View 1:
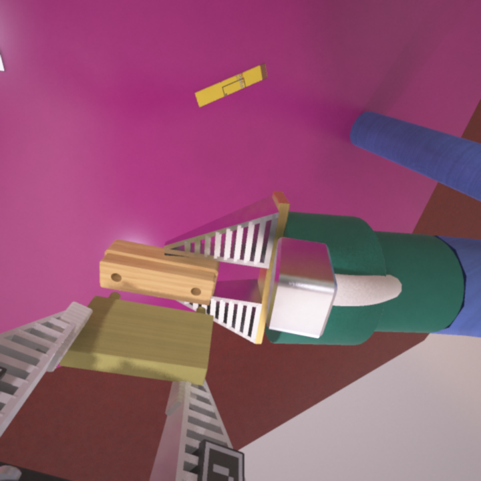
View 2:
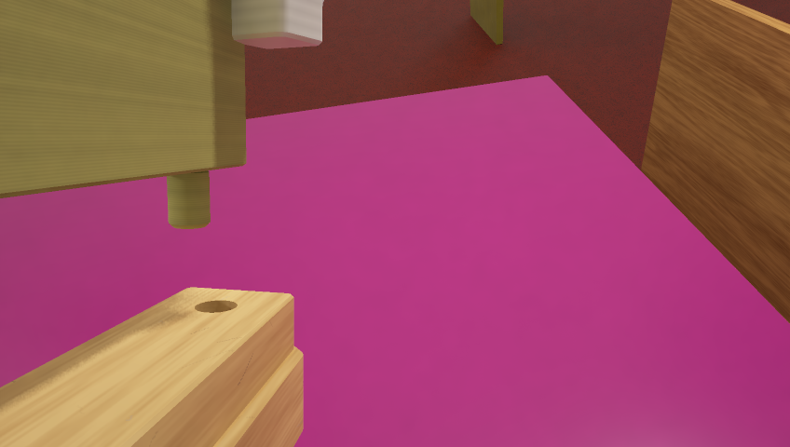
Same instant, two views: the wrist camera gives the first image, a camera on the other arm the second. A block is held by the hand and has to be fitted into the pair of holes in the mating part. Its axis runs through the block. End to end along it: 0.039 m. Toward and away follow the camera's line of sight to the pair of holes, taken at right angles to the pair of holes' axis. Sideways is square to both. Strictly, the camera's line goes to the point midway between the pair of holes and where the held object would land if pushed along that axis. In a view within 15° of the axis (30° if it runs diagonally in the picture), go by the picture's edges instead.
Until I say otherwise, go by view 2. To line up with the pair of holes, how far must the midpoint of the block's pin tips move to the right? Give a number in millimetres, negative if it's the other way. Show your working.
Leading end at (74, 264), pair of holes at (122, 368)
Gap along the axis ≈ 12.5 mm
Pushed straight in, it lands at (81, 387)
Its miss has a component of 42.3 px to the left
Scale that way ≈ 11.14 px/mm
Offset = 42.3 / 11.14 = 3.8 mm
Final answer: 3.8
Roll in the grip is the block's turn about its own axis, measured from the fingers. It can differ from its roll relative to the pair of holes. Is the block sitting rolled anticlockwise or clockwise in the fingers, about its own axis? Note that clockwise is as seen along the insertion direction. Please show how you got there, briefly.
Across its leading end, its midline runs from (49, 262) to (99, 265)
Square in the fingers, that would run from (58, 260) to (90, 268)
So it's rolled about 22° anticlockwise
Final answer: anticlockwise
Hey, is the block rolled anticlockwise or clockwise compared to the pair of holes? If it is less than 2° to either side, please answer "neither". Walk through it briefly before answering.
Across its leading end, its midline runs from (49, 262) to (99, 265)
Matched to the pair of holes, that would run from (49, 262) to (99, 265)
So it's rolled about 0°
Final answer: neither
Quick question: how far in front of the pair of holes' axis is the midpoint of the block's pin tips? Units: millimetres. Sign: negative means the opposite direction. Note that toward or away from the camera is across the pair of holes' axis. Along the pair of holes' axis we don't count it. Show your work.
View 2: leading end at (74, 264), pair of holes at (122, 368)
View 1: leading end at (159, 302), pair of holes at (156, 284)
Let g be the gap along the axis, d the offset away from view 2's camera, and s the offset to the right in view 2
s ≈ -3.8 mm
In view 2 it looks 10.3 mm out along the axis: 0.93 g + 0.37 d + 0.01 s = 10.3
In view 1 it looks 5.1 mm across the axis (right is positive): -0.64 d - 0.77 s = 5.1
Solving: g = 12.5 mm, d = -3.4 mm
Final answer: 3.4
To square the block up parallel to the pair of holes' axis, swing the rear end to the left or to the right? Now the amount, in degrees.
0°
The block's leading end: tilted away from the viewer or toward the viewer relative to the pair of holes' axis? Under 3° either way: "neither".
neither
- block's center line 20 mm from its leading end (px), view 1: (148, 331)
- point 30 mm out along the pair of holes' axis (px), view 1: (139, 323)
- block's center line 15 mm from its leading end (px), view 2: (63, 102)
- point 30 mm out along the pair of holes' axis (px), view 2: (108, 79)
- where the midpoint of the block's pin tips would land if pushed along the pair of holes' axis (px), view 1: (165, 287)
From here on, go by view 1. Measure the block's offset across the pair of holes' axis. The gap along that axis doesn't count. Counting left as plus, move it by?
5.1 mm
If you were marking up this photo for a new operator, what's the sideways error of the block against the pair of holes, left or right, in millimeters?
Right, 5.1 mm
